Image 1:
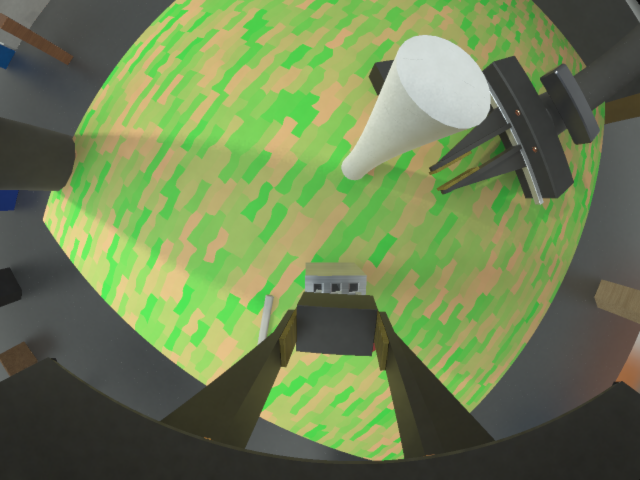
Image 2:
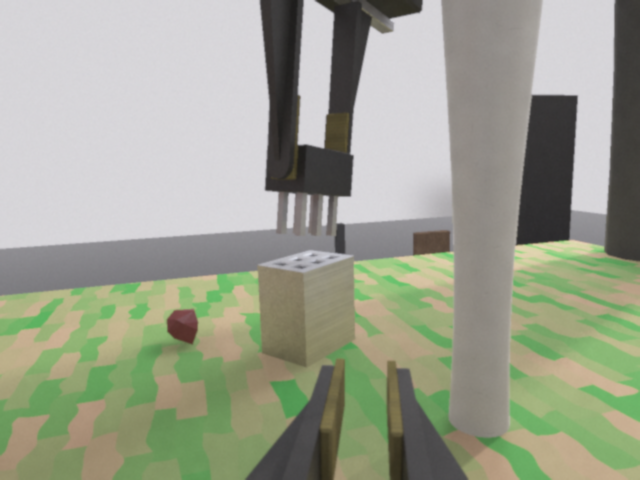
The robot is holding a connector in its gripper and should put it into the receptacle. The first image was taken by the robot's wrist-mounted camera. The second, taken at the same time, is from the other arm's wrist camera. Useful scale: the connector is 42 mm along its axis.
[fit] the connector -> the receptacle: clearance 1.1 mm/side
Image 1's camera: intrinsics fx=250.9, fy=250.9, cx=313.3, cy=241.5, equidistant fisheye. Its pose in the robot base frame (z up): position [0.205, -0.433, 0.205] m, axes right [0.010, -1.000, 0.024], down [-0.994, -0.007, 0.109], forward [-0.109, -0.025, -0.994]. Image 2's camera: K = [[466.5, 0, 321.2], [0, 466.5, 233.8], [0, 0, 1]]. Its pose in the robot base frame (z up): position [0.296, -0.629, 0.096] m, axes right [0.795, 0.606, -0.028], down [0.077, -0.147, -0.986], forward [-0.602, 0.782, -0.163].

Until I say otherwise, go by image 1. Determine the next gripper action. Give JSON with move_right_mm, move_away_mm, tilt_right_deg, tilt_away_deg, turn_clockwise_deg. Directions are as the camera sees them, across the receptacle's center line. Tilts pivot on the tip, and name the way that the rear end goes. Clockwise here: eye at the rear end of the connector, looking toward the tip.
{"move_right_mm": 0.0, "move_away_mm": 0.3, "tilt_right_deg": 8, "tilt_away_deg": 3, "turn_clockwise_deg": -1}

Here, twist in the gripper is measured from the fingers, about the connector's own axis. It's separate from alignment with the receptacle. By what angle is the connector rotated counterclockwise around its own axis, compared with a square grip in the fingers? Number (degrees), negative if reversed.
-2
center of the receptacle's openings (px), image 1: (335, 296)
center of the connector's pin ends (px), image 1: (338, 302)
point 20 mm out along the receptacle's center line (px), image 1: (339, 307)
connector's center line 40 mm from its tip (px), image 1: (335, 331)
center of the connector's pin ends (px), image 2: (306, 234)
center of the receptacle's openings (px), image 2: (307, 260)
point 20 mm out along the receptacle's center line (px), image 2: (305, 220)
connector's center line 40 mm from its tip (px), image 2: (311, 153)
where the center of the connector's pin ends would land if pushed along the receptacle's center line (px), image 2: (307, 260)
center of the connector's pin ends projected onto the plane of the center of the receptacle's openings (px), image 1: (335, 296)
